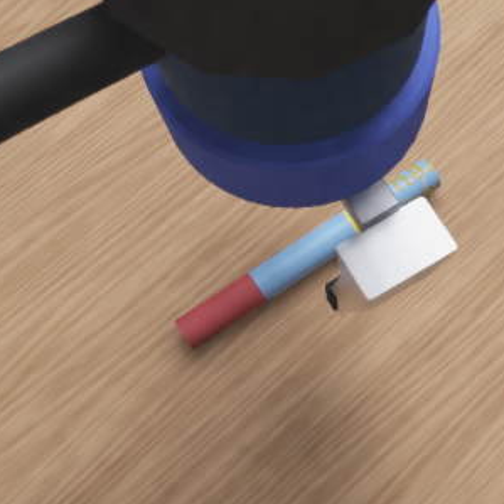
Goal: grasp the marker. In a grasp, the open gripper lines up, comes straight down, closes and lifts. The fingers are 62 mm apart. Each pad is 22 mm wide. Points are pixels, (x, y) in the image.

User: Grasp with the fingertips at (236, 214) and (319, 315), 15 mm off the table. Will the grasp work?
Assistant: No.
